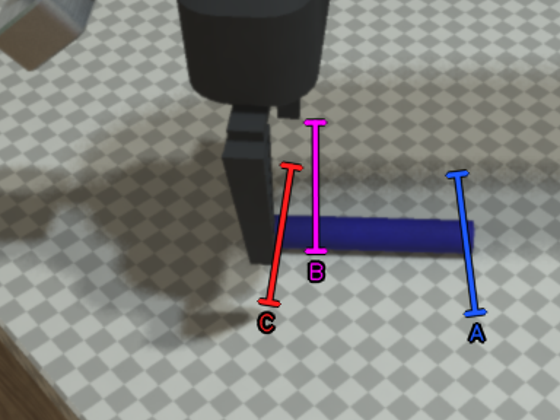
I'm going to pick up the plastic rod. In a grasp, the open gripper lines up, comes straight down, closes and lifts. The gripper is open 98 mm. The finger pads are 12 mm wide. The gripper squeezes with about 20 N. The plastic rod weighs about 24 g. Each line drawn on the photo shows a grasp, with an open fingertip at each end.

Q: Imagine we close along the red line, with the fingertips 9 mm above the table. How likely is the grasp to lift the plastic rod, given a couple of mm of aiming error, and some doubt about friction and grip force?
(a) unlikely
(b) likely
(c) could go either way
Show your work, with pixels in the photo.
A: Open fingertips: (269, 302) and (291, 166)
Way in: clear.
The fingers overlap it by 9 mm from their tips.
Width at the pads: 17 mm
Once gripped, the pads press on it about 5° from head-on.
Weight: about 24 g
Center of mass: (372, 234), 49 mm horizontally from the middle of where it's gripped
The pads can hold that.
Answer: b
